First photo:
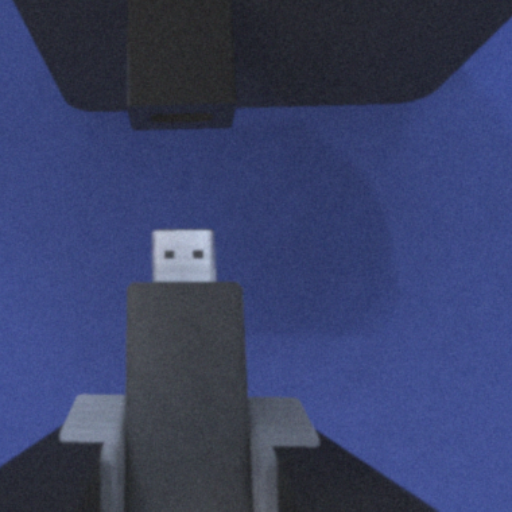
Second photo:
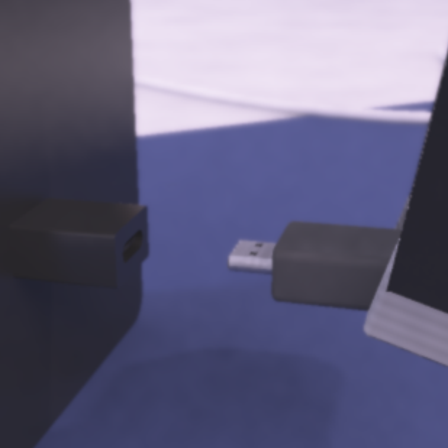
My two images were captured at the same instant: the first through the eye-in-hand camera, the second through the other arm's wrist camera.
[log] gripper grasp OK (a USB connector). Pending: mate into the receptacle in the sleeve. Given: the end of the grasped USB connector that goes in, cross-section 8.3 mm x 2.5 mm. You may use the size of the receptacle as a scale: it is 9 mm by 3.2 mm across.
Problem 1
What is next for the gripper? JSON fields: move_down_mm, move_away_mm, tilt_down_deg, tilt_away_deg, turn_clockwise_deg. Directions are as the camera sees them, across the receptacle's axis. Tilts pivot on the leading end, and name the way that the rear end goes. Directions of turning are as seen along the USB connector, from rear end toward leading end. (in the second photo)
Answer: {"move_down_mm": 0.0, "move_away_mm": 0.0, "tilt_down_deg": 0, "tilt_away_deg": 0, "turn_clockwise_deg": 0}
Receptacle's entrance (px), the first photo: (181, 117)
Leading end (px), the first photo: (183, 230)
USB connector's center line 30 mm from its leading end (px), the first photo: (187, 488)
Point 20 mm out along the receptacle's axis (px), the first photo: (183, 260)
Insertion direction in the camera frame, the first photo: [0.00, -0.96, 0.29]
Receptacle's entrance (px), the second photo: (133, 245)
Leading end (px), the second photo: (234, 255)
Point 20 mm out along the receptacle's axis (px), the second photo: (260, 257)
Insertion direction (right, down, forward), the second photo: [-0.94, -0.08, 0.32]
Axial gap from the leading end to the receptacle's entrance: 16 mm
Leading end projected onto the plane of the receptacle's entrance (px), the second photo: (133, 245)
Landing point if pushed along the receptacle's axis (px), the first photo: (181, 117)
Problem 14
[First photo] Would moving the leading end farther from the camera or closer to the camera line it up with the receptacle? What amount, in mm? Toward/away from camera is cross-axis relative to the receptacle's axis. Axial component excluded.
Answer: 0 mm
